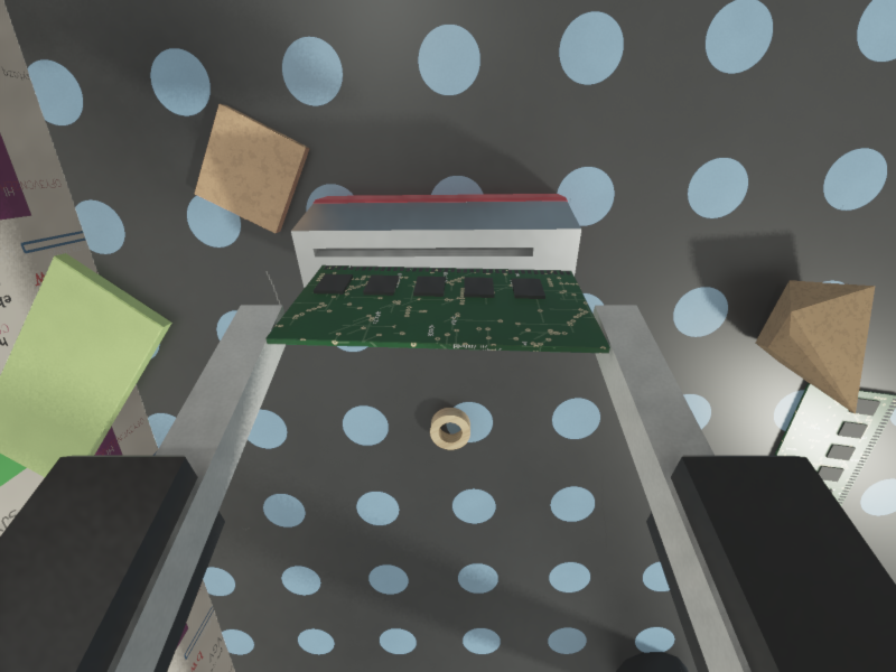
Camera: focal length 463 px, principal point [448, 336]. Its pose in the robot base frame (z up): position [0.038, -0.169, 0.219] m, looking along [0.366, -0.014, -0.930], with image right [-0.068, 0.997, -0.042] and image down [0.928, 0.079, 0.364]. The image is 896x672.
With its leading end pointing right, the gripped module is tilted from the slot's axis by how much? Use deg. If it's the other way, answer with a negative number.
1
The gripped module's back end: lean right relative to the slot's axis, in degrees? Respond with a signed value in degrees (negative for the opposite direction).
-1
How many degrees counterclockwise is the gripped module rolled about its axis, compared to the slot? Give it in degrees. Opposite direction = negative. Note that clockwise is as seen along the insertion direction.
-1
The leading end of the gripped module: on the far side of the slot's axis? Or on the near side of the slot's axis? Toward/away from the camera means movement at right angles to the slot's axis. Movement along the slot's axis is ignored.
Near side
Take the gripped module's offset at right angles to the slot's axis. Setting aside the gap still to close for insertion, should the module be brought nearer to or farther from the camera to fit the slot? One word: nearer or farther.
farther
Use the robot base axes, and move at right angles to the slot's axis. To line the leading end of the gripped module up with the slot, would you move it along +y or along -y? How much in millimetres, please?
9.3 mm -y
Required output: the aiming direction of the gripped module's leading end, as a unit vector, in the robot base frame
[-0.14, -0.01, -0.99]
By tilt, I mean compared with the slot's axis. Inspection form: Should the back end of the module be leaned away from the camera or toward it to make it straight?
The back end should be leaned 6° away from the camera.
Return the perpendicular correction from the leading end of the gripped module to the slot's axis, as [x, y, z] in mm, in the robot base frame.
[5.8, -9.3, -1.2]
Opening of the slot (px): [422, 252]
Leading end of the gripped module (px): [445, 269]
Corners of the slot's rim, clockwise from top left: [312, 248], [533, 247], [532, 256], [314, 257]
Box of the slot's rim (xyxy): [312, 247, 533, 257]
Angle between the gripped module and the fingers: 11°
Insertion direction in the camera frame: [0.04, -0.58, 0.82]
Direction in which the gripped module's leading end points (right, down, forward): [0.04, -0.49, 0.87]
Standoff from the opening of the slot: 24.1 mm
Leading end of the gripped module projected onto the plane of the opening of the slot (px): [448, 239]
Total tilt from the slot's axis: 6°
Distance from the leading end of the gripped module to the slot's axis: 11.0 mm
